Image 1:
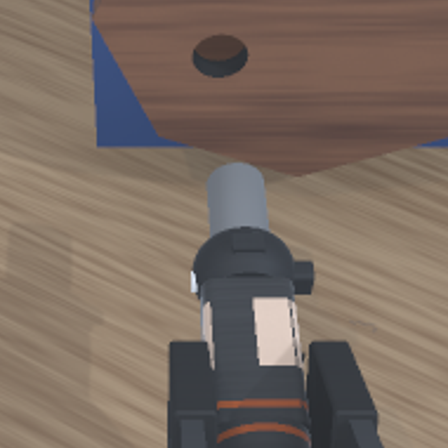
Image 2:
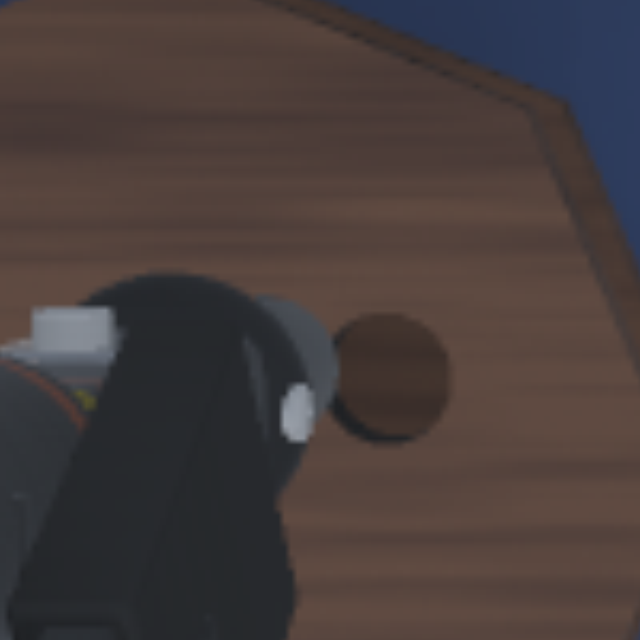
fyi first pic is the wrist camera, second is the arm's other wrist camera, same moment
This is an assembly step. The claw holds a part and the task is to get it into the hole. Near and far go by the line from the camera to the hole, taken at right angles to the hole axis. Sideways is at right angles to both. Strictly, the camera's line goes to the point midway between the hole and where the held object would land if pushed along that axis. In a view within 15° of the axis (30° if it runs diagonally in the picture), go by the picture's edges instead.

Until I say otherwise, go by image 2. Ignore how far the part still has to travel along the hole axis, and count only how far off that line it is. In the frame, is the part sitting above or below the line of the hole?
Above

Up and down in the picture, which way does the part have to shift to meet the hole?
Down
